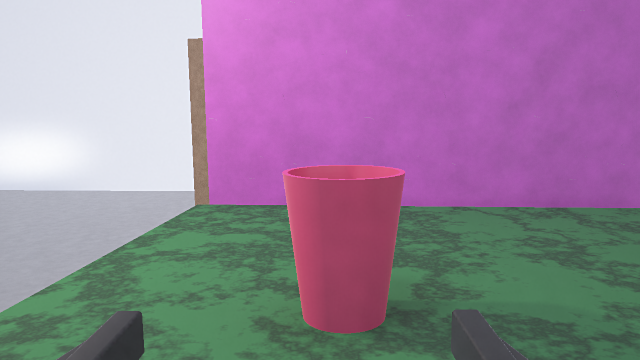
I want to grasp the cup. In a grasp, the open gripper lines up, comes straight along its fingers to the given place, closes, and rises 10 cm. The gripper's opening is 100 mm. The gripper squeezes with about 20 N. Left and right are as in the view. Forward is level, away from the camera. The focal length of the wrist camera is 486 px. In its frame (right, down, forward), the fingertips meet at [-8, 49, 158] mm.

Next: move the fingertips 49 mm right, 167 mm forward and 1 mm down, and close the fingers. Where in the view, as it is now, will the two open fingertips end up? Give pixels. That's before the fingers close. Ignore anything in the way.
[307, 221] and [458, 220]

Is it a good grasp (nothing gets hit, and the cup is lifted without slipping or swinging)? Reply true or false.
false
